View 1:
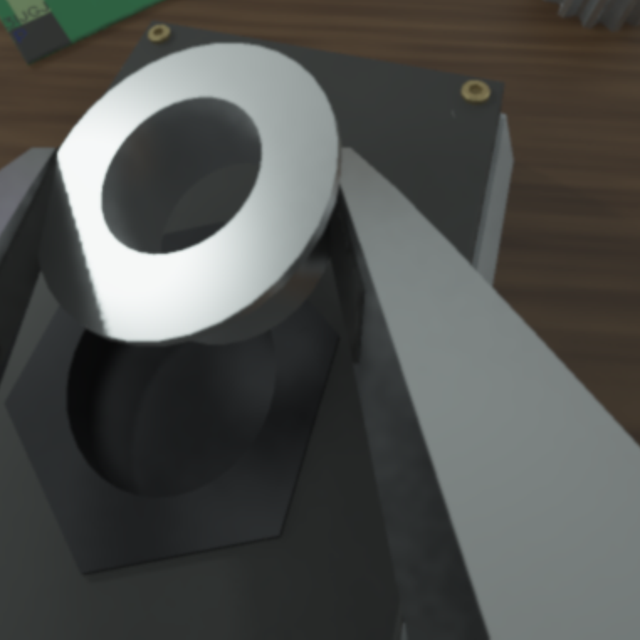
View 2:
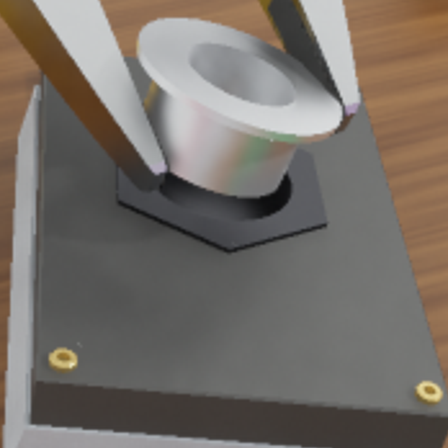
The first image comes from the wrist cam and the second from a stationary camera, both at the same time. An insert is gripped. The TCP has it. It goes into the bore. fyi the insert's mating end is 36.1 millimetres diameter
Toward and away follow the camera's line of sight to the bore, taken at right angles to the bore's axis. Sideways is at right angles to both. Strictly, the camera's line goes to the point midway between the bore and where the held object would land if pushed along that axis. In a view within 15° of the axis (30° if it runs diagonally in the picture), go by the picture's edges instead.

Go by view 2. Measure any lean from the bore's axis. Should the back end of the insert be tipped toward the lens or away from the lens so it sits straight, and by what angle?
Toward the lens, 7°
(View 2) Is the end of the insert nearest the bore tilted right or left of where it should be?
left
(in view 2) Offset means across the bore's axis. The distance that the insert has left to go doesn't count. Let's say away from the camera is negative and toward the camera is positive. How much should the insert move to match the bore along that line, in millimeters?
-20.5 mm
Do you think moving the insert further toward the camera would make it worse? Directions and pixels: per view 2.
Yes
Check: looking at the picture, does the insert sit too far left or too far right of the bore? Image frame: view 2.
Too far left
